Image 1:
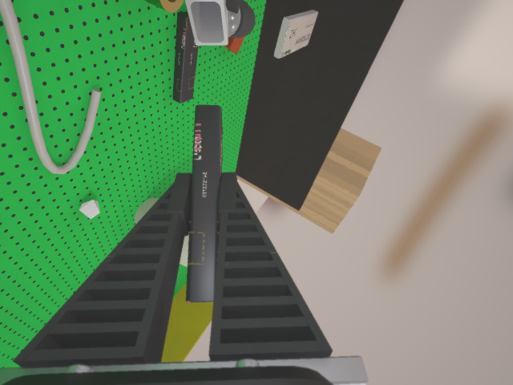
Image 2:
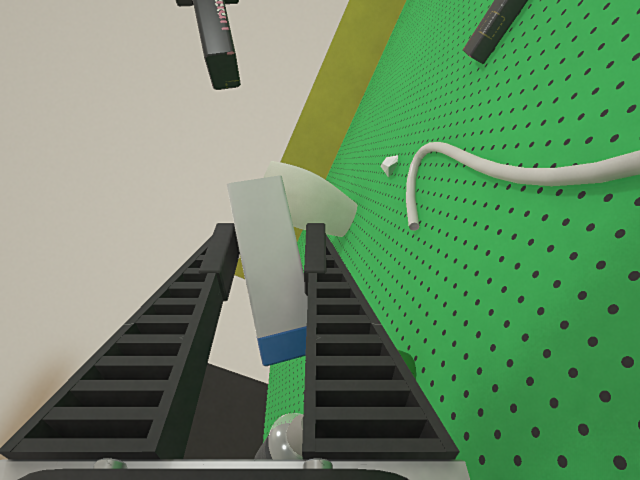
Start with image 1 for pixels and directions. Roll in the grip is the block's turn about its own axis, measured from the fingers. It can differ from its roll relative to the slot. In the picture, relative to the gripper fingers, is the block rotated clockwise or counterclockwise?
It's rotated clockwise.
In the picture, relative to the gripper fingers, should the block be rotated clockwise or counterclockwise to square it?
It should be rotated counterclockwise.
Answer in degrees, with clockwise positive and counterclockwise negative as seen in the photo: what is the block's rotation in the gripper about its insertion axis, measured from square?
+3°
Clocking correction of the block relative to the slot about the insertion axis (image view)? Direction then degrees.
CCW 4 deg
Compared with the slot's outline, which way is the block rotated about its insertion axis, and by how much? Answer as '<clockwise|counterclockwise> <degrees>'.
clockwise 4
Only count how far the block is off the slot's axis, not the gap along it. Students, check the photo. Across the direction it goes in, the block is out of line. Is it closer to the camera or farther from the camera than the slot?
Farther
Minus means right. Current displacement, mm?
-2.4 mm
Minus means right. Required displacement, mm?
2.4 mm
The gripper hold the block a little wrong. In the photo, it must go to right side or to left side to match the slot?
Left side
